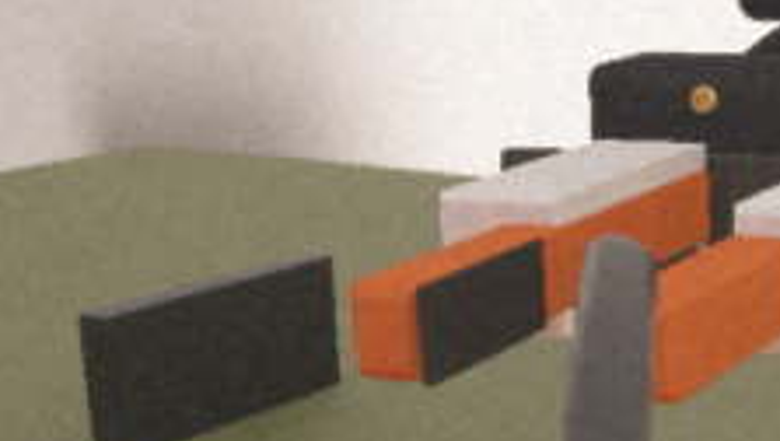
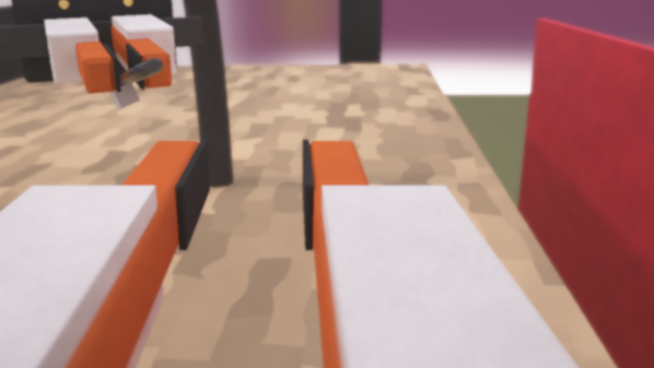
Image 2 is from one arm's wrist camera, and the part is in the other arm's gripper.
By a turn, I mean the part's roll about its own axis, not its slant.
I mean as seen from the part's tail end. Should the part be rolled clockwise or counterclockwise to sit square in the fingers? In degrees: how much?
counterclockwise, 18.1 deg

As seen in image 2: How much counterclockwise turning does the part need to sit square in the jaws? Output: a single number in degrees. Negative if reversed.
-18.1

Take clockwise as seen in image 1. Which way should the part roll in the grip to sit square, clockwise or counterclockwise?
counterclockwise
